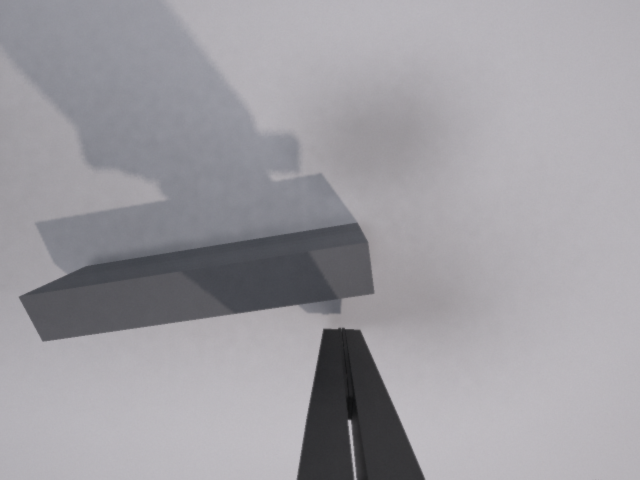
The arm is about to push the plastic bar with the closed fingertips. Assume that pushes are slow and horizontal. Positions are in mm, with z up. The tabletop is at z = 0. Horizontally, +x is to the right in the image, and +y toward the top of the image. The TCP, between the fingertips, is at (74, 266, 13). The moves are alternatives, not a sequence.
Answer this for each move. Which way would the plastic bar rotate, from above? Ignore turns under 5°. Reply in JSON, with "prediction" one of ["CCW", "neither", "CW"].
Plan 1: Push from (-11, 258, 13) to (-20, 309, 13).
{"prediction": "CW"}
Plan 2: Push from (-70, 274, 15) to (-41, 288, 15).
{"prediction": "neither"}
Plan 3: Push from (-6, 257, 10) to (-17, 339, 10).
{"prediction": "CW"}
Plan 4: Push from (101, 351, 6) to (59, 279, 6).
{"prediction": "CW"}
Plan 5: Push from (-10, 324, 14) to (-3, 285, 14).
{"prediction": "CCW"}
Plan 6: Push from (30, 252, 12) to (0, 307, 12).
{"prediction": "CW"}
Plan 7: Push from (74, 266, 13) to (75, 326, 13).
{"prediction": "CCW"}
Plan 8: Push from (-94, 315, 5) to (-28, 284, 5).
{"prediction": "CCW"}
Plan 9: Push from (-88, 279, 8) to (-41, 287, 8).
{"prediction": "neither"}
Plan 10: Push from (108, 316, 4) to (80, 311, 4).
{"prediction": "neither"}
